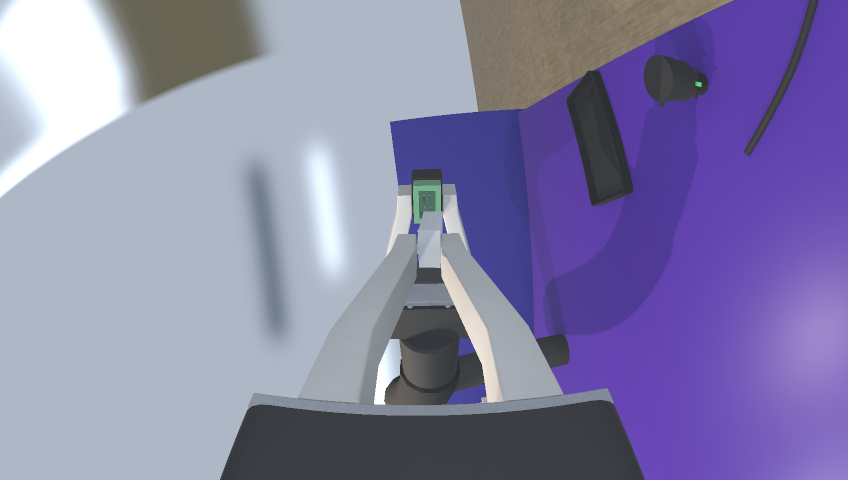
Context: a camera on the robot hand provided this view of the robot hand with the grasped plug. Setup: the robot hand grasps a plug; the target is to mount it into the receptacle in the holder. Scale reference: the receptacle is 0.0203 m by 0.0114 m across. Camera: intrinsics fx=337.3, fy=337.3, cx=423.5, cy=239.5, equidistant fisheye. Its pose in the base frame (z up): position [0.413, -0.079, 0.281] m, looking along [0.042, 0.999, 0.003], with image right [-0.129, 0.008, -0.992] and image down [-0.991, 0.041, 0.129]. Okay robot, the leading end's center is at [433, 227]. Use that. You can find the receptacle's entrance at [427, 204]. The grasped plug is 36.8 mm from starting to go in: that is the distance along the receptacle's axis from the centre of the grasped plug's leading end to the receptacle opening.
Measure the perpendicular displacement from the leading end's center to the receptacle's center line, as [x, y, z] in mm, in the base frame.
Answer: [0.1, 0.2, 3.3]

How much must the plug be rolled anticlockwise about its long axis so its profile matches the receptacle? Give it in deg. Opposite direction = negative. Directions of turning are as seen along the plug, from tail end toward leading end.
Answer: 0

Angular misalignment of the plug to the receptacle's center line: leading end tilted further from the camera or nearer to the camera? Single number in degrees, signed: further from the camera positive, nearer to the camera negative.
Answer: 2

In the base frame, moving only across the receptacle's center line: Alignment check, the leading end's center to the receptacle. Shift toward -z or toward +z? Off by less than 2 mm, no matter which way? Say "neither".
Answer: +z

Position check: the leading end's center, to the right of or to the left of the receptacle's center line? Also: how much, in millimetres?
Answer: right, 3.3 mm

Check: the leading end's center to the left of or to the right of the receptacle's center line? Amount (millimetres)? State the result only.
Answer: right, 3.3 mm

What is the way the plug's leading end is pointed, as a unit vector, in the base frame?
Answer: [0.45, 0.88, -0.14]

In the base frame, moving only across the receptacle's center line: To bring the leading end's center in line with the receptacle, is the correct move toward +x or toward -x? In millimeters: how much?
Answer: +x, 0.1 mm

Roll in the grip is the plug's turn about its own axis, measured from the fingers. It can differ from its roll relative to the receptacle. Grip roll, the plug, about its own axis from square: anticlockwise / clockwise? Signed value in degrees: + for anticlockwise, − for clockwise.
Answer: 0

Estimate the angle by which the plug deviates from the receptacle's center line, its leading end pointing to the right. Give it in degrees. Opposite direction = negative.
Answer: 5

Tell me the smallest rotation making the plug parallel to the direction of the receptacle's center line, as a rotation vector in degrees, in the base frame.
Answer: [4, -2, -3]
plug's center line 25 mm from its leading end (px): [430, 245]
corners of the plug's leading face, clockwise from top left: [423, 211], [442, 211], [442, 242], [424, 242]
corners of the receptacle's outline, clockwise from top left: [418, 191], [435, 190], [435, 218], [419, 218]
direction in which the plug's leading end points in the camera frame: [0.09, -0.43, 0.90]
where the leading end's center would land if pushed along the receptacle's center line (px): [432, 204]
